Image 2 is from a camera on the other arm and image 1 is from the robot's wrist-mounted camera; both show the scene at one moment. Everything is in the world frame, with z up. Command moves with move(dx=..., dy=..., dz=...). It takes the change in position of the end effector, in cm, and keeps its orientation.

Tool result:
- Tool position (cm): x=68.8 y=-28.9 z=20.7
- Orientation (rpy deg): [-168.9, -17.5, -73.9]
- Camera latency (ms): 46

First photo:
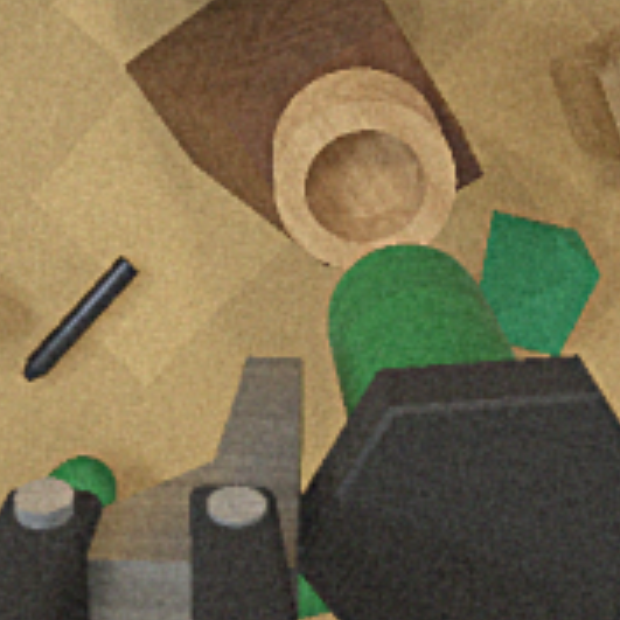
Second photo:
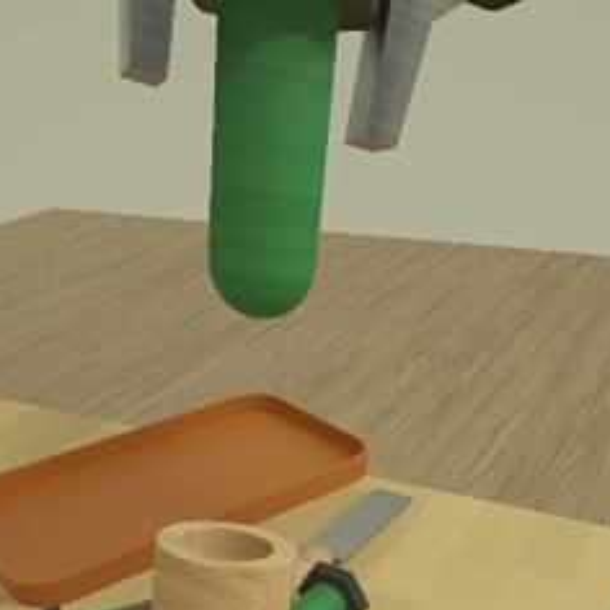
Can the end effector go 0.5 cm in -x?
move(dx=-0.5, dy=0.0, dz=0.0)
